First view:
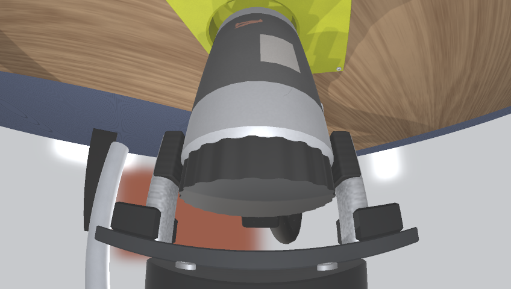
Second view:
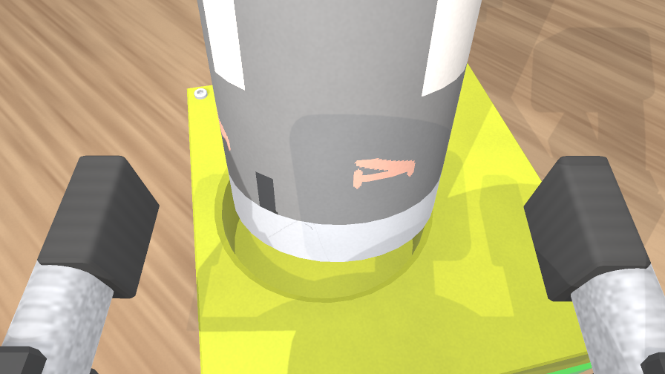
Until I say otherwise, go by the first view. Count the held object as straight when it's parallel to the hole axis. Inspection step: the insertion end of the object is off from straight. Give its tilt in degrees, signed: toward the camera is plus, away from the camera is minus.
-15°
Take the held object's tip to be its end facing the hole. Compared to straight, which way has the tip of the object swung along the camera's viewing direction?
Away from the camera
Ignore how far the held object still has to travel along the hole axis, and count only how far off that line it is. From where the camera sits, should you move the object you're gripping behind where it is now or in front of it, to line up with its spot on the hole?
In front
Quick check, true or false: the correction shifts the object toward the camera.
True
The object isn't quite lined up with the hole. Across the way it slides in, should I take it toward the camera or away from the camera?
toward
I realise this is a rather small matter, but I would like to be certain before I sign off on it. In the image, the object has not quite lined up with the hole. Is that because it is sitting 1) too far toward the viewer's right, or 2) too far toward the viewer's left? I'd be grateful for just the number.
1
